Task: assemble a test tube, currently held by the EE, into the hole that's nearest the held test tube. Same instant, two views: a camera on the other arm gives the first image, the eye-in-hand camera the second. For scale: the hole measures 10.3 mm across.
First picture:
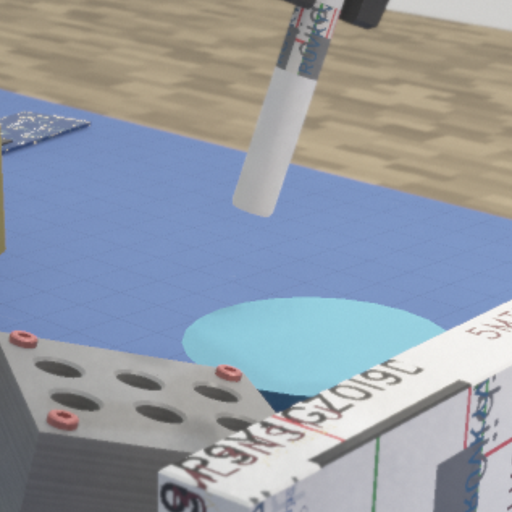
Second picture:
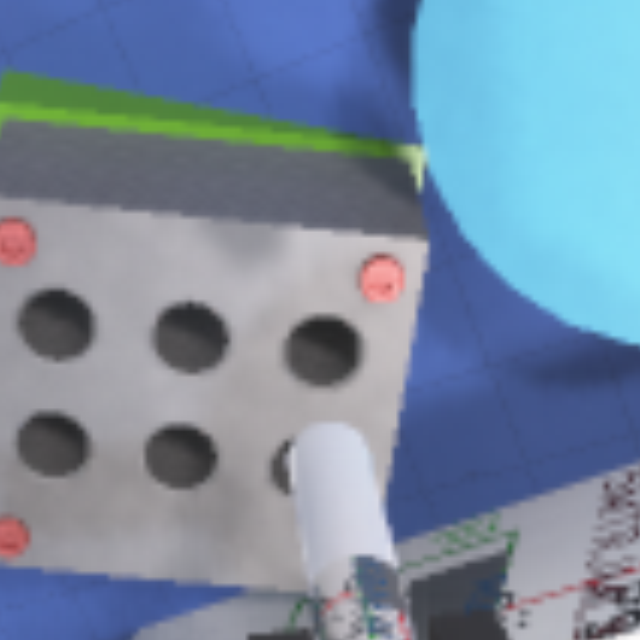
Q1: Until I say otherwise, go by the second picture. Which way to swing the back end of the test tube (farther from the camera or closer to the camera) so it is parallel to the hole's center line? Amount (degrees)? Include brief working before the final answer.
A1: If it were straight, the test tube would be seen about 28° from end-on
It's seen about 28° from end-on
Its back end leans 28 - 28 = 0°
=> 0°

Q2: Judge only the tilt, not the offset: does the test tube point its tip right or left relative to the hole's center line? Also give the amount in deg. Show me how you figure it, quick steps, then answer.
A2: Tip at (327, 454)
30 mm back along its center line: (355, 591)
If it were straight, that would be at (336, 596)
The difference has a component of 19.6 px right
At about 9.99 px/mm, that's 19.6 / 9.99 = 2.0 mm
Its back end leans asin(2.0 / 30) = 4° that way, so its tip points left
=> left, 4°

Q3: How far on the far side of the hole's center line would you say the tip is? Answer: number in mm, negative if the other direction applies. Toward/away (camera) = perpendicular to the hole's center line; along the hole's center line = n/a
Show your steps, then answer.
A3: The second picture: tip at (327, 454), hole at (323, 354)
The first picture: tip at (251, 210), hole at (216, 391)
Let g be the gap along the axis, d the offset away from the second picture's camera, and s the offset to the right in the second picture
s ≈ -0.3 mm
In the second picture it looks 11.4 mm out along the axis: 0.42 g + 0.91 d = 11.4
In the first picture it looks 40.1 mm out along the axis: 0.95 g - 0.26 d + 0.16 s = 40.1
Solving: g = 40.6 mm, d = -6.2 mm
=> -6.2
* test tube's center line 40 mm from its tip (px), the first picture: (310, 30)
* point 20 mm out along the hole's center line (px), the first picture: (240, 308)
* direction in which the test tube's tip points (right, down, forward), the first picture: [-0.32, 0.90, 0.28]
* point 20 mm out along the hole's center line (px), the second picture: (327, 421)
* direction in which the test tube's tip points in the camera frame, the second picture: [-0.05, -0.58, 0.82]
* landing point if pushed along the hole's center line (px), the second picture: (318, 312)
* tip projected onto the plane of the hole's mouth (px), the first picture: (203, 381)

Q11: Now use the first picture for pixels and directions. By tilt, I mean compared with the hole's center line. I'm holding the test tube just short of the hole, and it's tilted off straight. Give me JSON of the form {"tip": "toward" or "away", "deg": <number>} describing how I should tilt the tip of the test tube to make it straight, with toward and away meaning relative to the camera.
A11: {"tip": "away", "deg": 3}

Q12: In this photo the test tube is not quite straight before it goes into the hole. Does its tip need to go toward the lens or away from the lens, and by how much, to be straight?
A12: Away from the lens, 3°
